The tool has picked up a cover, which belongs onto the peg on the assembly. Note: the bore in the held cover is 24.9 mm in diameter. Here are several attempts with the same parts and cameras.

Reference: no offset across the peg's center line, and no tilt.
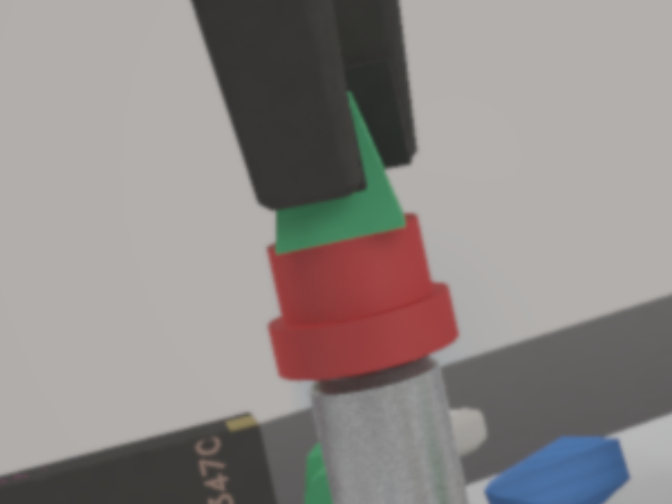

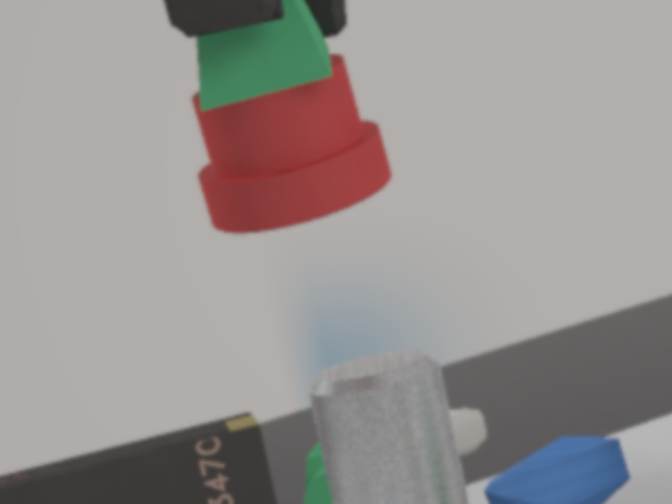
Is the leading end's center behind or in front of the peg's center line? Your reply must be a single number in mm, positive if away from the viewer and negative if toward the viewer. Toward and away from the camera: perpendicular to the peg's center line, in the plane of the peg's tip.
0.7
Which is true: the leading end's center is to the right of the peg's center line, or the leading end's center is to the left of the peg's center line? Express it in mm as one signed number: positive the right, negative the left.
-5.4
